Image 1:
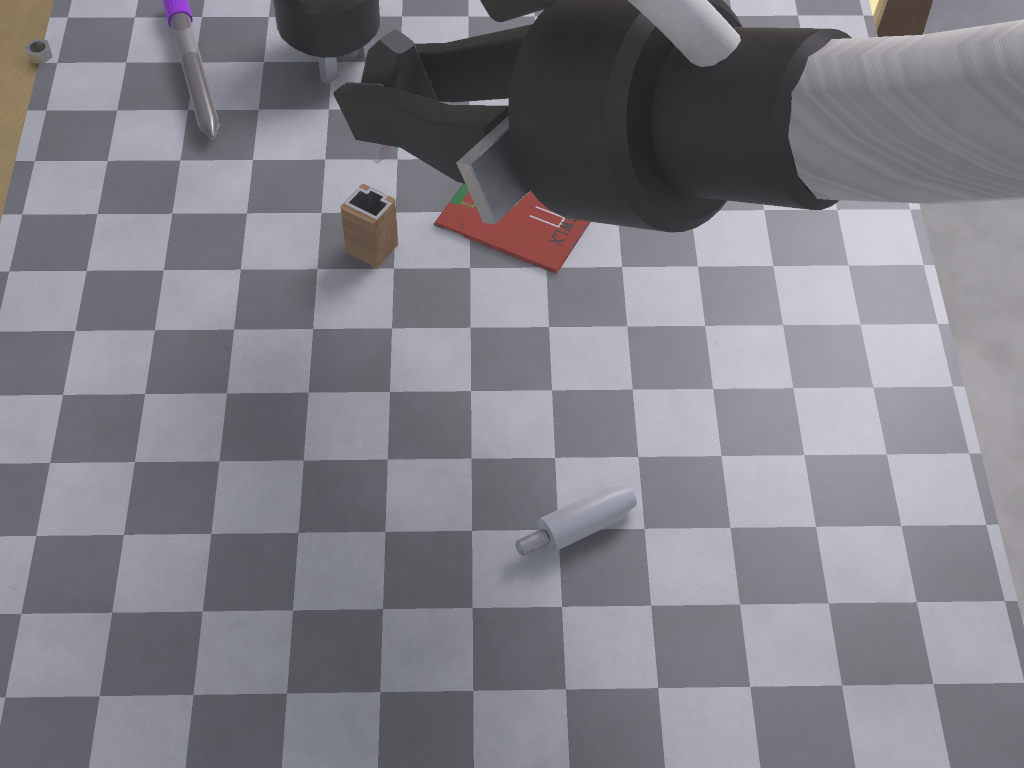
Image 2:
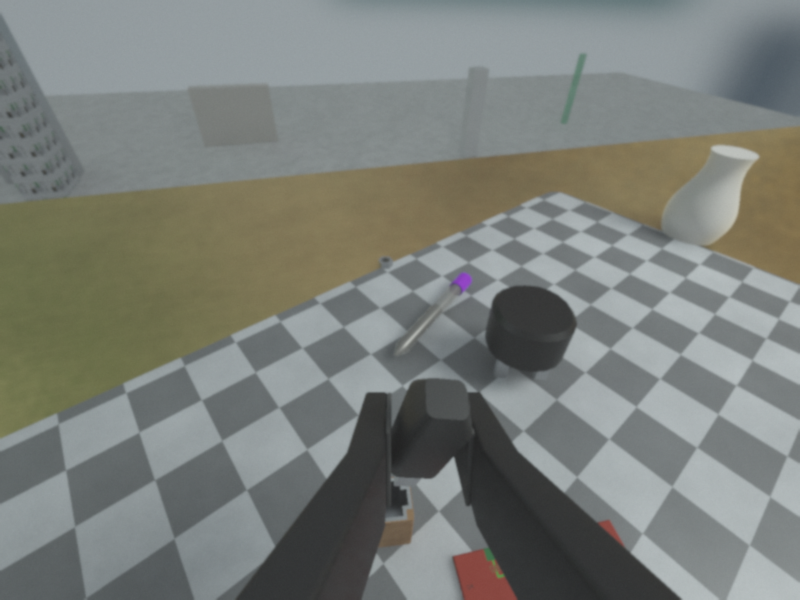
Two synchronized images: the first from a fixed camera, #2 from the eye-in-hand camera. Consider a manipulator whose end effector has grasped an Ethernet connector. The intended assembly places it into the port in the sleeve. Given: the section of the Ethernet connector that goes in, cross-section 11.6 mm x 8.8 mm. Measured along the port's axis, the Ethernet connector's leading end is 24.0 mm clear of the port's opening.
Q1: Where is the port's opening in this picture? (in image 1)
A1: (368, 203)
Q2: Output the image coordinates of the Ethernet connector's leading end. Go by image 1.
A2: (370, 150)
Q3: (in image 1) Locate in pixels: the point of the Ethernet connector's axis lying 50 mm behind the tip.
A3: (396, 45)
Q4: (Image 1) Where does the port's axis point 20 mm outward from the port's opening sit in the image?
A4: (364, 165)
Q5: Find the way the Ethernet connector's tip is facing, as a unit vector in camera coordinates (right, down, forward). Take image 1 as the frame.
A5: [-0.25, 0.58, 0.78]
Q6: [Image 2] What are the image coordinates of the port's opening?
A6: (391, 498)
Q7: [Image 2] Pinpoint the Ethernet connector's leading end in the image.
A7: (404, 466)
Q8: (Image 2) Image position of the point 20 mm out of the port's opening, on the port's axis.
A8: (391, 473)
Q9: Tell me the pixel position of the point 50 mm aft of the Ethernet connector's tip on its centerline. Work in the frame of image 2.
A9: (444, 401)
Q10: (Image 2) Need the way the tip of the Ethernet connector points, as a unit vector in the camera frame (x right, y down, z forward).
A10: [-0.17, 0.62, 0.76]
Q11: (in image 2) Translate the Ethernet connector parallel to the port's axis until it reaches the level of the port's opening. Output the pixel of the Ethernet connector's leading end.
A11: (402, 498)
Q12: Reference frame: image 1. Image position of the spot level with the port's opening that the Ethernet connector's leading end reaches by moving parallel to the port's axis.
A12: (374, 197)
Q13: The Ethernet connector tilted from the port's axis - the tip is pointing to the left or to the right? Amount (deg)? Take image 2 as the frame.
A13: left, 9 degrees
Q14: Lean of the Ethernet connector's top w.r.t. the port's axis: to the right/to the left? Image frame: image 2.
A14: right
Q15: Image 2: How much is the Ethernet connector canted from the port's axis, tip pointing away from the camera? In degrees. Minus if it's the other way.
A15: 10
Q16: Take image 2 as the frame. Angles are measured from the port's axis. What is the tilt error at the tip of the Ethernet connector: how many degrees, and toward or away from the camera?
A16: 10° away from the camera
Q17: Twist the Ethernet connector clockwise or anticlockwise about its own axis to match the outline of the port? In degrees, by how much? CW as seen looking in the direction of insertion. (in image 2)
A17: anticlockwise, 6 degrees
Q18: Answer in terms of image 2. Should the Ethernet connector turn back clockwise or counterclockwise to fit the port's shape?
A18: counterclockwise
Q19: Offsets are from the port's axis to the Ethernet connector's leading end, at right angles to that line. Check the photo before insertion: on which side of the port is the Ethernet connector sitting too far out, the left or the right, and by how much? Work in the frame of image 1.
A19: The right, 3 mm
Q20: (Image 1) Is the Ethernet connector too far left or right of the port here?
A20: right
